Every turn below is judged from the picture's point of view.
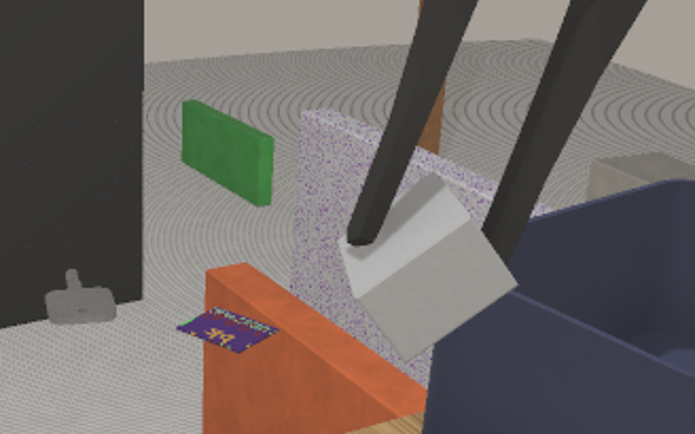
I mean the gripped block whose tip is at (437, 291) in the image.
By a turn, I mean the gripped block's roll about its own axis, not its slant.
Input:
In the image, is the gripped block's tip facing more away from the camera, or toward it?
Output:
Toward

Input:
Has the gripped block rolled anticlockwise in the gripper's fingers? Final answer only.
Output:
No

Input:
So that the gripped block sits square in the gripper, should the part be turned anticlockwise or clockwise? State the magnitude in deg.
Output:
26.8° anticlockwise
